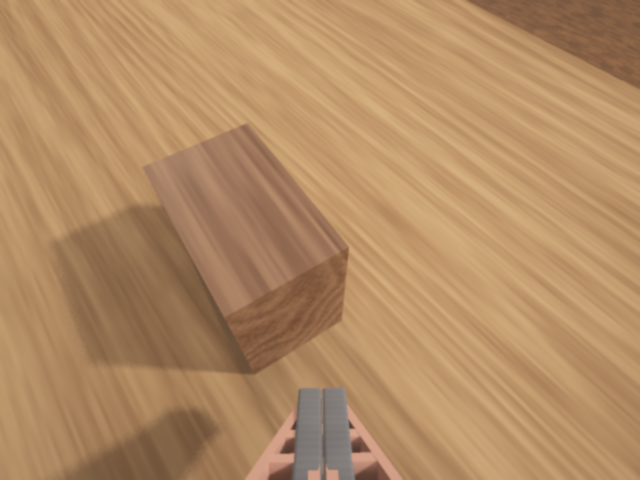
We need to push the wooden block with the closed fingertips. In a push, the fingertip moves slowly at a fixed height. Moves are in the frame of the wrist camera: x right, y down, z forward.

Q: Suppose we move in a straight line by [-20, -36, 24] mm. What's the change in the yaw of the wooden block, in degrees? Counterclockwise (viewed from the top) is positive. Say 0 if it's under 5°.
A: 0

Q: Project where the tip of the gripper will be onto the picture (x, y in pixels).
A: [269, 283]

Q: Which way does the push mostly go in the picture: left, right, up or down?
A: up

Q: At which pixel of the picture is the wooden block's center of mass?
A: [251, 251]

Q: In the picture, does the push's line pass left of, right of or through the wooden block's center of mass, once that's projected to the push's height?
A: Through it

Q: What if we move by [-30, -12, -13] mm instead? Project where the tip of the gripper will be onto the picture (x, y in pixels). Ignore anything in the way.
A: [217, 379]

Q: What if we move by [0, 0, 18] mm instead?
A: [321, 383]

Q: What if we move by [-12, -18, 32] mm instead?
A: [290, 324]

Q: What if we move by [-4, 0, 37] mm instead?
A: [311, 366]
